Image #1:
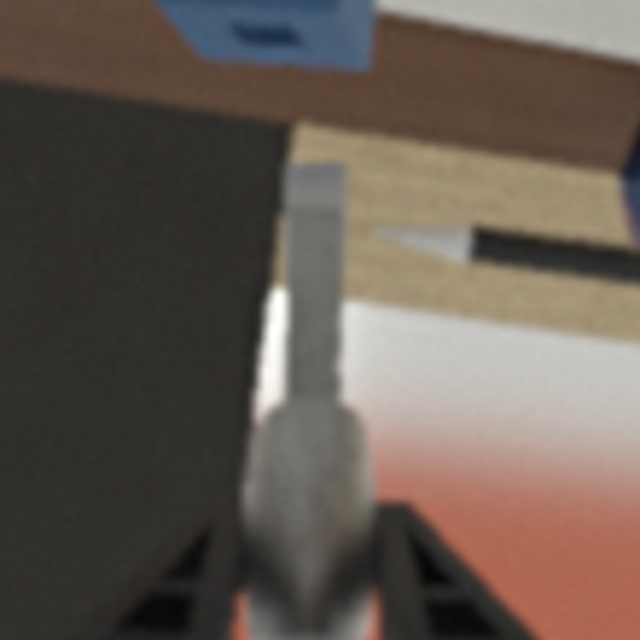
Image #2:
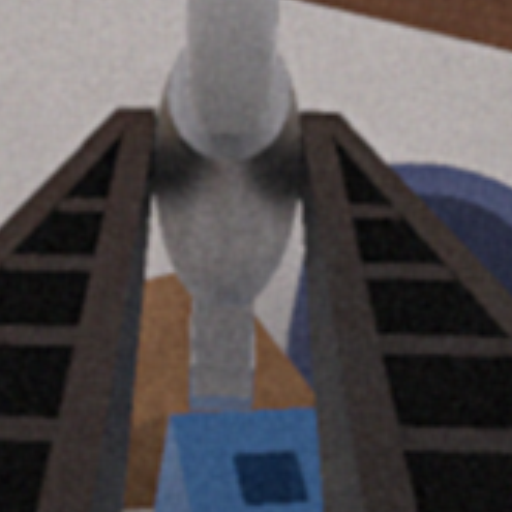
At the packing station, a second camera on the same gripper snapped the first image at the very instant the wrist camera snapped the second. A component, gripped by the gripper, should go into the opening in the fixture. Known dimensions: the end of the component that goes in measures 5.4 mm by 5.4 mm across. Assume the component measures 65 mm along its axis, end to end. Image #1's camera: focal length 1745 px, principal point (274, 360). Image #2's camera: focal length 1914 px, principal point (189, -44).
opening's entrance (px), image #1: (266, 37)
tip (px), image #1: (315, 176)
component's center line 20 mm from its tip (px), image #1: (311, 385)
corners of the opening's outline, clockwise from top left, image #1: (225, 24), (292, 28), (305, 49), (241, 45)
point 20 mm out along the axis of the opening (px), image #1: (236, 252)
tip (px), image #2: (221, 385)
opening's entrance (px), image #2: (270, 476)
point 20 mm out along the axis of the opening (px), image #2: (303, 319)
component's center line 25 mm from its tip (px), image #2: (225, 229)
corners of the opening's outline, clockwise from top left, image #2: (232, 452), (295, 449), (310, 501), (244, 504)
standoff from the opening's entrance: 12.5 mm
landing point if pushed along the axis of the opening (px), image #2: (203, 481)
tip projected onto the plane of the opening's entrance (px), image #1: (333, 40)
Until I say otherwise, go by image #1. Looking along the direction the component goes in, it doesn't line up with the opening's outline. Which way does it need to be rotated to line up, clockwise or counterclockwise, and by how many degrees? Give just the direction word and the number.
counterclockwise 10.3
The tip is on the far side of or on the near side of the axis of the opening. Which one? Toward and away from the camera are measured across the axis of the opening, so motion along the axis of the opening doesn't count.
near side
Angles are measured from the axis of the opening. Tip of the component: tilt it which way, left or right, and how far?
5.4° to the right
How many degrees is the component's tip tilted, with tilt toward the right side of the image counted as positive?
-5.4°
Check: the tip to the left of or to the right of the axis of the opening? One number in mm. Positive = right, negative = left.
6.1
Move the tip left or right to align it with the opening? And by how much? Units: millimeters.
6.1 mm left
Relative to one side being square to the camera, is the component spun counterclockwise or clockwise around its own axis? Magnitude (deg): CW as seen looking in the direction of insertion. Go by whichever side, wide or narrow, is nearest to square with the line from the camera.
Hard to tell from this view: somewhere between 14.0° clockwise and 31.0° counterclockwise. I'd look again from closer, or from another side.
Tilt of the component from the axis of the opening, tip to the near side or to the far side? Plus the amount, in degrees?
16.2° to the far side
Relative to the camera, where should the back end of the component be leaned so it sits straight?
Away from the camera
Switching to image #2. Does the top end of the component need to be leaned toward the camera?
No
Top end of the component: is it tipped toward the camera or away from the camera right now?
toward
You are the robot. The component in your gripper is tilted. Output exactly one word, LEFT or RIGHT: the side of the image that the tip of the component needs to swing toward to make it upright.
LEFT
